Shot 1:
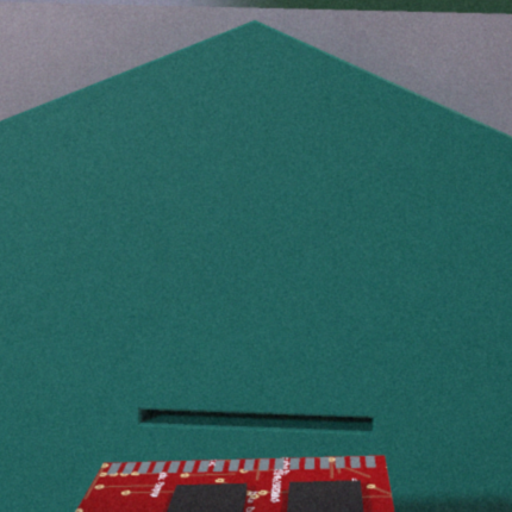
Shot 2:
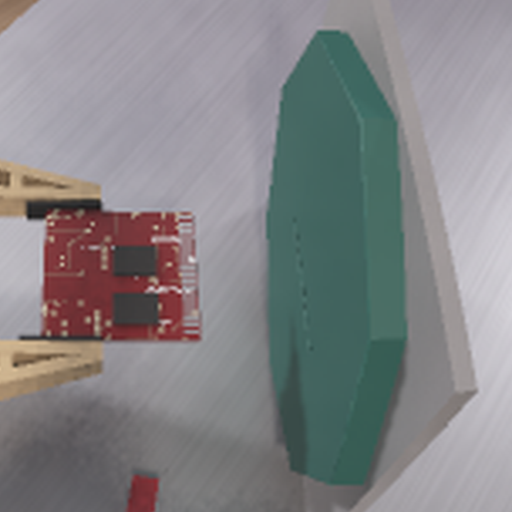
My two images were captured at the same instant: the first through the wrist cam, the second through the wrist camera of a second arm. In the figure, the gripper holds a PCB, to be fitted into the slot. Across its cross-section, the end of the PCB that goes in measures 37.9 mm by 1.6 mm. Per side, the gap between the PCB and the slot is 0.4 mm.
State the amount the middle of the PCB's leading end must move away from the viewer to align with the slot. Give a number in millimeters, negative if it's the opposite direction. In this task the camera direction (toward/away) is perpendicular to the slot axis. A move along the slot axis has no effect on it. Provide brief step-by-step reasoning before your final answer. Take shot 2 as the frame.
Shot 2: leading end at (196, 274), slot at (301, 282)
Shot 1: leading end at (243, 464), slot at (256, 421)
Let g be the gap along the axis, d the offset away from shot 2's camera, and s the offset downward in shot 2
s ≈ -2.1 mm
In shot 2 it looks 26.2 mm out along the axis: 0.98 g + 0.22 d = 26.2
In shot 1 it looks 5.9 mm out along the axis: 0.36 g + 0.88 d + 0.32 s = 5.9
Solving: g = 27.6 mm, d = -3.8 mm
Answer: 3.8

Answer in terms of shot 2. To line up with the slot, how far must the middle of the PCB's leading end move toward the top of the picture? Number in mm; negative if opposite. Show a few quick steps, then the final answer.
Leading end at (196, 274), slot at (301, 282)
Gap along the axis ≈ 27.7 mm
Pushed straight in, it lands at (305, 274)
Its miss has a component of 8.1 px toward the top of the picture
Scale that way ≈ 3.93 px/mm
Offset = 8.1 / 3.93 = 2.1 mm
Answer: -2.1

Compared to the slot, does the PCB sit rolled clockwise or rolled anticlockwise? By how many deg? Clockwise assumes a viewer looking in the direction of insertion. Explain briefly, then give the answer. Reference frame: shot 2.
Across its leading end, its midline runs from (192, 213) to (201, 340)
Matched to the slot, that would run from (192, 210) to (200, 342)
So it's rolled about 4° anticlockwise
Answer: anticlockwise, 4 deg
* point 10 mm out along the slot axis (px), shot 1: (252, 444)
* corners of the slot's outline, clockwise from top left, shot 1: (140, 410), (373, 418), (373, 432), (140, 423)
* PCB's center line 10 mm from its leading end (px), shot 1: (237, 497)
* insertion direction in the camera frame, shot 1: [0.03, -0.15, 0.99]
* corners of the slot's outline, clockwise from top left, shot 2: (294, 216), (310, 348), (308, 352), (293, 221)
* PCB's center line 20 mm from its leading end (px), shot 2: (116, 274)
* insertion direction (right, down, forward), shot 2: [1.00, 0.00, 0.00]
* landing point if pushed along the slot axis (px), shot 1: (257, 395)
